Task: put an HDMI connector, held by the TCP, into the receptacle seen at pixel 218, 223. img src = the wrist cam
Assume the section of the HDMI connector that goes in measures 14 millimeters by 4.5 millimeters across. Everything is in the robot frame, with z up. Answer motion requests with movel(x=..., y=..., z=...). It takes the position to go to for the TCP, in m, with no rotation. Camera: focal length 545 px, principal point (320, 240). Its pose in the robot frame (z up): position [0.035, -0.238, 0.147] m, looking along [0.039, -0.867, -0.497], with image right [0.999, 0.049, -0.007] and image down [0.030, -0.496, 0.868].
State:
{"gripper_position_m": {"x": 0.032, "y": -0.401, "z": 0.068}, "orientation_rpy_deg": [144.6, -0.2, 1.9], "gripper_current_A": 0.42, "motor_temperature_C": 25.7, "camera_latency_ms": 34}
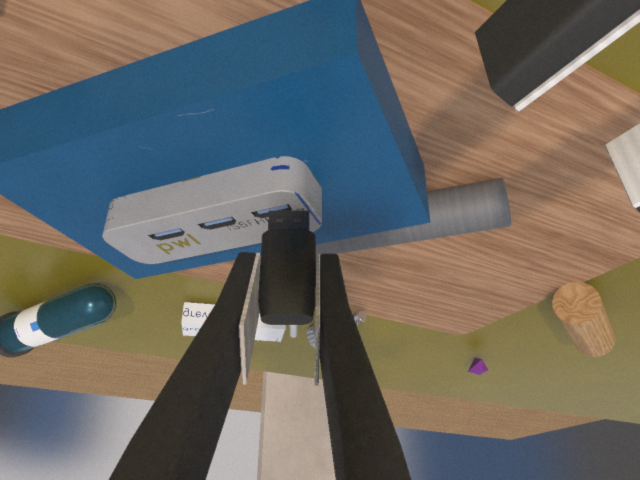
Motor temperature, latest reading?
25.7 C

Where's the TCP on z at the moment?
0.068 m

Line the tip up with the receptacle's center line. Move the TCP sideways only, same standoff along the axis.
movel(x=0.006, y=-0.411, z=0.068)
